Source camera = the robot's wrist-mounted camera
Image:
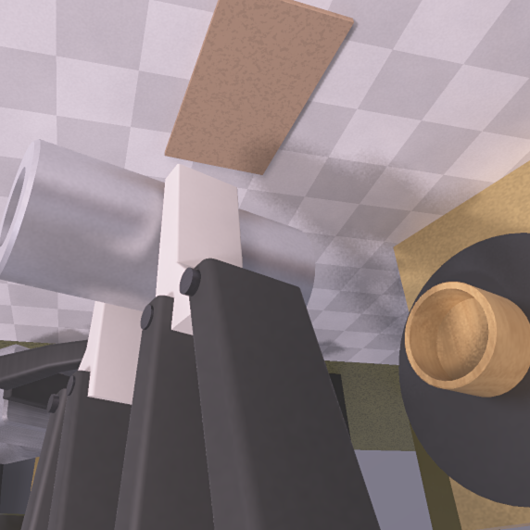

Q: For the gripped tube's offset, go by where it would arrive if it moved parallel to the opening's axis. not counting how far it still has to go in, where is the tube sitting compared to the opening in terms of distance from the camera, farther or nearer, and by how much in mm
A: nearer, 3.3 mm
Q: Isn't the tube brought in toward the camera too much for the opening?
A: Yes
